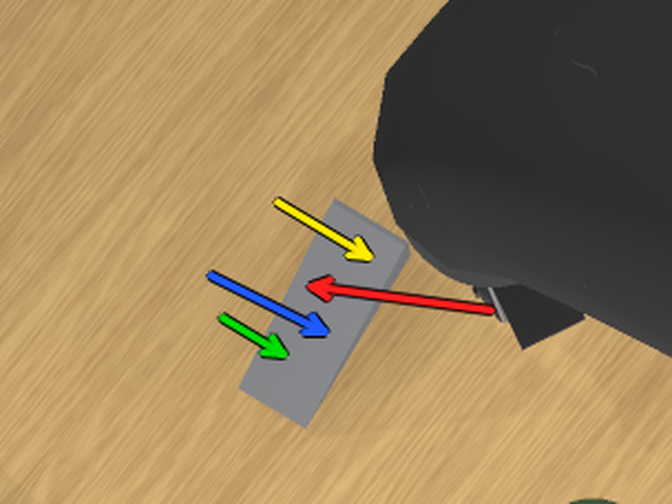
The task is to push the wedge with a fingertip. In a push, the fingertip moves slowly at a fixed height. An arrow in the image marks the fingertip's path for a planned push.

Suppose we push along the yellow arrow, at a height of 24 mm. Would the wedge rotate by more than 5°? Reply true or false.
true
